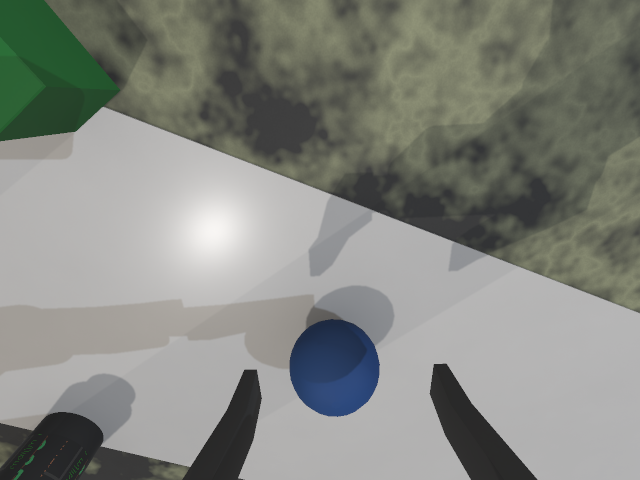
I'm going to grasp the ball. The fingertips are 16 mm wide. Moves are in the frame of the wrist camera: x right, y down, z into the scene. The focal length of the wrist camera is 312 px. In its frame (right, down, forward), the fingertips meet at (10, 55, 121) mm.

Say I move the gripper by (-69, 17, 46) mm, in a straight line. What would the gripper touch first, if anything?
The ball
